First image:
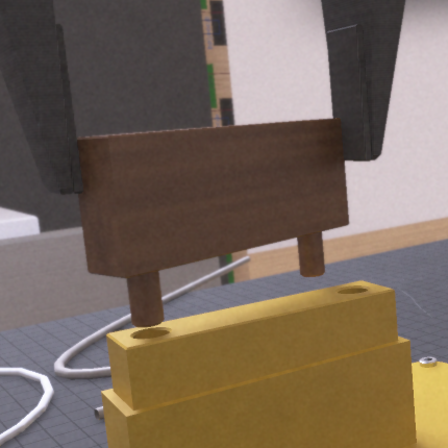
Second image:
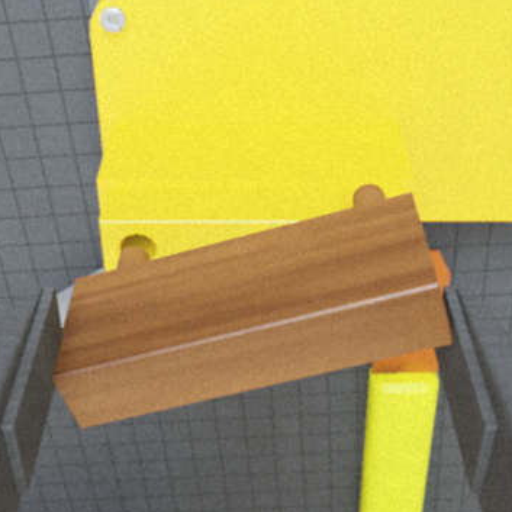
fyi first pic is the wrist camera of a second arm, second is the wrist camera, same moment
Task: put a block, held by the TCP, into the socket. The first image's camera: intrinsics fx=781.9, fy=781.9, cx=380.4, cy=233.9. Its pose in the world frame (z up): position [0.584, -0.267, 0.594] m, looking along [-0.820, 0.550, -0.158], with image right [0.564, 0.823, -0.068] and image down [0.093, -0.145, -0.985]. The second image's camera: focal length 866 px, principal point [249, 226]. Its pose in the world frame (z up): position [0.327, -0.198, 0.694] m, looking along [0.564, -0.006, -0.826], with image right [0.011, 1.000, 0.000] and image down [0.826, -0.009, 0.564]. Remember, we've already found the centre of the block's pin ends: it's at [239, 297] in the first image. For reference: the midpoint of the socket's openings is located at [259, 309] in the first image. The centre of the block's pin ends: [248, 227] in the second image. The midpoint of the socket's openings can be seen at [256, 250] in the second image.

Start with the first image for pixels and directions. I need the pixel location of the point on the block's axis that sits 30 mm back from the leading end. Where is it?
[226, 163]

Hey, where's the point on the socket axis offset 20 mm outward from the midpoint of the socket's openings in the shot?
[251, 219]

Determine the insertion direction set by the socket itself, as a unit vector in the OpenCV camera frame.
[0.07, 0.99, 0.16]

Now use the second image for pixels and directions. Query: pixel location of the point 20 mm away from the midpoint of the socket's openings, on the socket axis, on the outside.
[257, 314]

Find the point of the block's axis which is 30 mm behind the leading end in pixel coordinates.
[248, 328]

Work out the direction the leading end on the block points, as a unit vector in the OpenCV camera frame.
[0.00, -0.56, 0.83]

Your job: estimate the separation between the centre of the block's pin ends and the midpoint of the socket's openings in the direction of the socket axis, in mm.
2 mm

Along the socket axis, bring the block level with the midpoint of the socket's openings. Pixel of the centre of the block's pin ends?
[248, 221]

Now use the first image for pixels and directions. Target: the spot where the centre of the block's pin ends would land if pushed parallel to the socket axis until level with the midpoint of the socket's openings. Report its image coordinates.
[240, 305]

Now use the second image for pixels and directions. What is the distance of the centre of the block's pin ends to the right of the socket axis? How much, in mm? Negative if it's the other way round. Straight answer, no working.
-1

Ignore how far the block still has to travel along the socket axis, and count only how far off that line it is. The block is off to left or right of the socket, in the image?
Left

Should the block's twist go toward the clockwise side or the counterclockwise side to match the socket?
clockwise

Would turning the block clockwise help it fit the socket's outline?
Yes.

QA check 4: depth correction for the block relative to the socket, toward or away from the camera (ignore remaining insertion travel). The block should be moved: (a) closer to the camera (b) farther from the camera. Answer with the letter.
b

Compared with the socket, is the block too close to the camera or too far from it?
Too close

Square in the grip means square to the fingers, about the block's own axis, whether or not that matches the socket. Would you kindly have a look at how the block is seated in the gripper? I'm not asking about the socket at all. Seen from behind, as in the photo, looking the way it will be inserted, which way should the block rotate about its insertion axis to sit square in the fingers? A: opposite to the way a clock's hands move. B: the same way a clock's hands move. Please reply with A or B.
B

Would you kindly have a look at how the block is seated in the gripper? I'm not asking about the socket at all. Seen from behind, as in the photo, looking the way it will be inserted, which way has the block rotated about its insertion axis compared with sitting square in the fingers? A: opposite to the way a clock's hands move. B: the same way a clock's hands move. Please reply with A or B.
A

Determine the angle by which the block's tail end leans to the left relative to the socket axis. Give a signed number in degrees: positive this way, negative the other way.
0

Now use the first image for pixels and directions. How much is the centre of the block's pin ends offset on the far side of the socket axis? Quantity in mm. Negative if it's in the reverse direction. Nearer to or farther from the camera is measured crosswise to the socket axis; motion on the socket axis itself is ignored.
6

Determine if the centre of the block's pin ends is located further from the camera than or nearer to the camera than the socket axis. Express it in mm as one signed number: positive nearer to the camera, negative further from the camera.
-6

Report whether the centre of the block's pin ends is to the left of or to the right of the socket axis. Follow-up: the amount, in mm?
Left, 4 mm

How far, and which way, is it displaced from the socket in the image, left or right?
4 mm left
